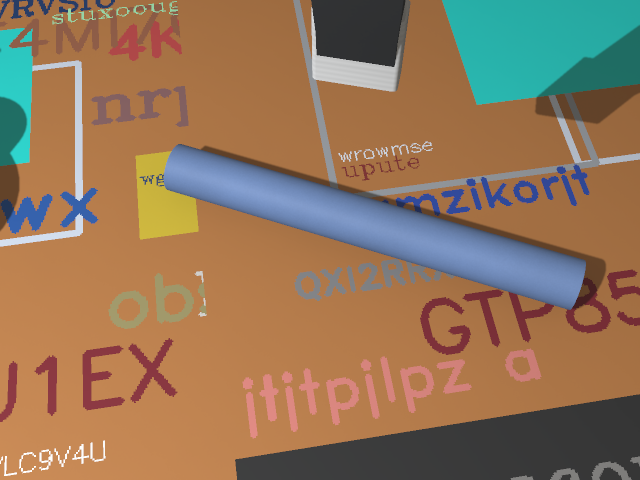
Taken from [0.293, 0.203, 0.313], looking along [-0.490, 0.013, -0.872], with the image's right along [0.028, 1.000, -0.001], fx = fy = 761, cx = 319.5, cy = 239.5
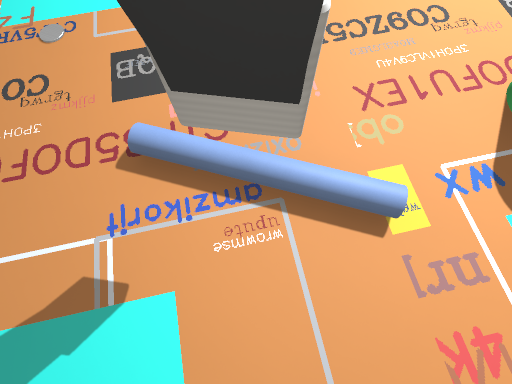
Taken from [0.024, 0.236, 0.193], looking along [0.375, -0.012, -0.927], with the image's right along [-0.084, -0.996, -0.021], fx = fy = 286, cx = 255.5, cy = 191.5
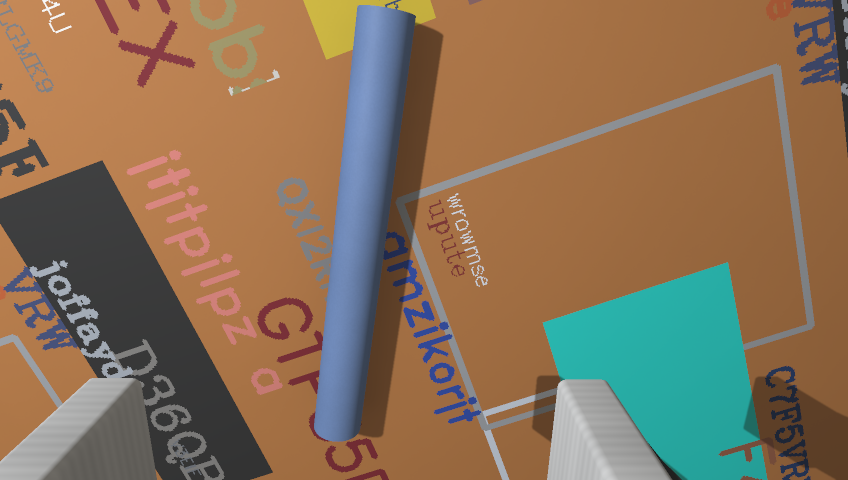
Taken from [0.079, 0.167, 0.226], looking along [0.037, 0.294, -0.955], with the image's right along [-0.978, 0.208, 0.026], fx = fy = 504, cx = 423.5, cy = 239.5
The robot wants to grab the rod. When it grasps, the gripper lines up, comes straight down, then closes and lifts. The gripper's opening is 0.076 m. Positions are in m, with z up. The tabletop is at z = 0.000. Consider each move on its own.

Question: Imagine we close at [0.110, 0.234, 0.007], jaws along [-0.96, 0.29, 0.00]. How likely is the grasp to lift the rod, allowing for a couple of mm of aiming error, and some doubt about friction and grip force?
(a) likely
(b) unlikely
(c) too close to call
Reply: a

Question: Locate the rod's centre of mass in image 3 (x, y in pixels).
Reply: [359, 244]

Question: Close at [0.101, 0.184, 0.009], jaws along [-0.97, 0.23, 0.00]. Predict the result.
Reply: It's held firmly, and lifts cleanly.

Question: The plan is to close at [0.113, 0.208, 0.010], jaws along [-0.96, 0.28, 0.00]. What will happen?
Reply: It's held firmly, and lifts cleanly.

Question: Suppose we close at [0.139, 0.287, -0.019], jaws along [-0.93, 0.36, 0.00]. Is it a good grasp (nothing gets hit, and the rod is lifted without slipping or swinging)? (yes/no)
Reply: no

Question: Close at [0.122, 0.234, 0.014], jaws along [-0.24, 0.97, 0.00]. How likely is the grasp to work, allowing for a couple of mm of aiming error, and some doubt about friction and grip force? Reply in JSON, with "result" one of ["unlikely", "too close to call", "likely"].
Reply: {"result": "unlikely"}

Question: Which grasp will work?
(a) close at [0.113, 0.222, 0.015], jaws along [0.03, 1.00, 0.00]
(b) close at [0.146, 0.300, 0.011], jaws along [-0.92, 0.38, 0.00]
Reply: (b)

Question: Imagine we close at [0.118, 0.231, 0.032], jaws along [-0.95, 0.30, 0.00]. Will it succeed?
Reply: No.

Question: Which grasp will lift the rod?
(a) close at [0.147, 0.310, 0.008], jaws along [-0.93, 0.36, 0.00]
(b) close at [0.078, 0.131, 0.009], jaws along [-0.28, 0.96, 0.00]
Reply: (a)

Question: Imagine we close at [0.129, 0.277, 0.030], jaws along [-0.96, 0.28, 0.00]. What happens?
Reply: The fingers miss it, and close on air.

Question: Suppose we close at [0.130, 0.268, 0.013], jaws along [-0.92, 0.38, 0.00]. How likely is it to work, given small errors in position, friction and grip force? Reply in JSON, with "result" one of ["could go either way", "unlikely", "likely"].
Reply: {"result": "likely"}
